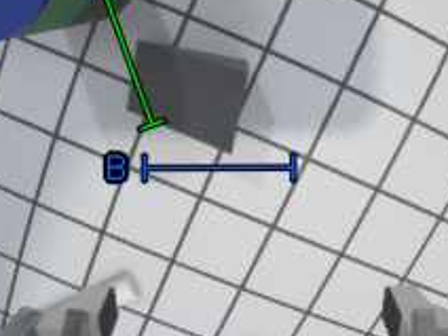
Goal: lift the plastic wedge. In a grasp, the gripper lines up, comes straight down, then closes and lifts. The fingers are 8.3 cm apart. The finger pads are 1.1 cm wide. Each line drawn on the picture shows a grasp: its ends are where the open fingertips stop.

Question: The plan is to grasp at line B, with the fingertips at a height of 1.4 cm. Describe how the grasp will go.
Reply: The fingers miss it, and close on air.
